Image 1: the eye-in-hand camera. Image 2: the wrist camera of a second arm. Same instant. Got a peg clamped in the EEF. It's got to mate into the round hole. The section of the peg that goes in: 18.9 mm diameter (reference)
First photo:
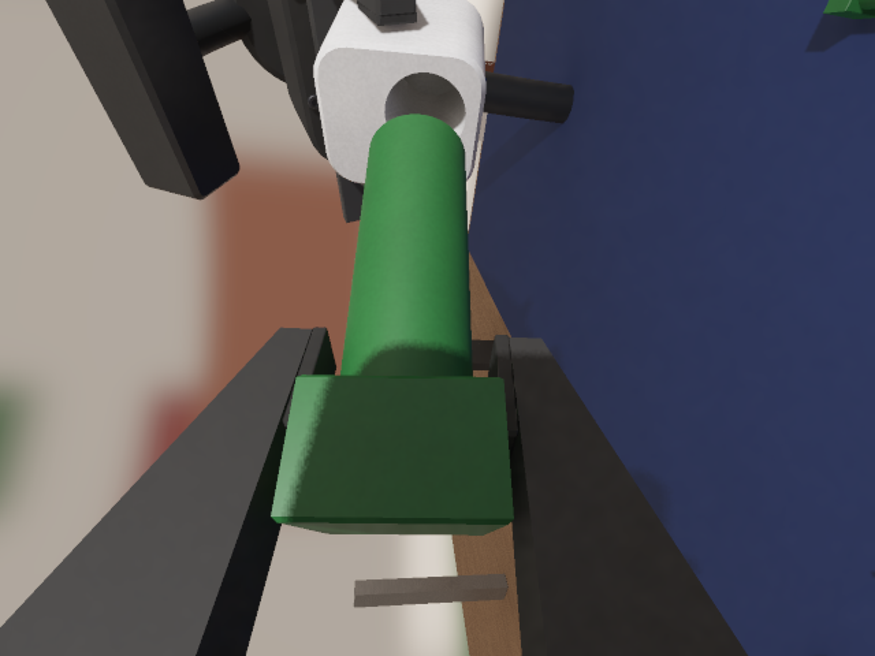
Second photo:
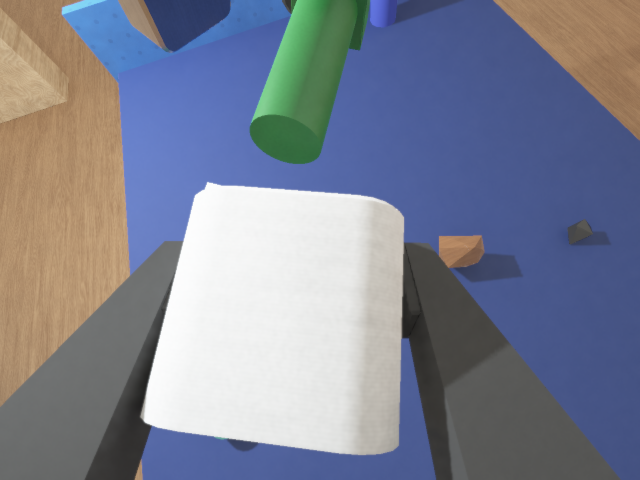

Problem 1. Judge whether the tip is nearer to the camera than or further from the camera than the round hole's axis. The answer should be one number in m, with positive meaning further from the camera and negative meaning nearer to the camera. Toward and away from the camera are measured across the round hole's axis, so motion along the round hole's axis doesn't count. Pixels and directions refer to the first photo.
-0.005
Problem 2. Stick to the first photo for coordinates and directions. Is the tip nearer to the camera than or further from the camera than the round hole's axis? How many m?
0.005 m nearer
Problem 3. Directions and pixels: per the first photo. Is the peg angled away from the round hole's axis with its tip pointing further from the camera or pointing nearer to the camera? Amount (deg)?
6° nearer
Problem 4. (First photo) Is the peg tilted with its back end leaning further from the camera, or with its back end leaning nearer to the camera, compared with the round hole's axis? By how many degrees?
6° further
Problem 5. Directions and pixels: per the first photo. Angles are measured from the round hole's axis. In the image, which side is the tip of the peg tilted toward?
Left
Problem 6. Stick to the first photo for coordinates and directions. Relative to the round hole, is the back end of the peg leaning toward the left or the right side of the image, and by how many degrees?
Toward the right side, 3 degrees
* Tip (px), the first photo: [417, 158]
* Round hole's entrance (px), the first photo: [425, 116]
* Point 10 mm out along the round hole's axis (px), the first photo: [422, 138]
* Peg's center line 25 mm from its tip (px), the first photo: [412, 259]
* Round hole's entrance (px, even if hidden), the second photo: [292, 238]
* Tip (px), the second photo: [285, 141]
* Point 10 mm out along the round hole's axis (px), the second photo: [297, 199]
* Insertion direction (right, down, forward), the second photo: [-0.10, 0.95, -0.30]
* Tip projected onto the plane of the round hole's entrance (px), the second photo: [270, 236]
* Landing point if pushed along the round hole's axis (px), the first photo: [425, 94]
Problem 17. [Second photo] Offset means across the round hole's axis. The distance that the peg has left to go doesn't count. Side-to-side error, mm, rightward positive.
-5 mm
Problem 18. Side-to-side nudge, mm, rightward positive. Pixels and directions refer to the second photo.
5 mm
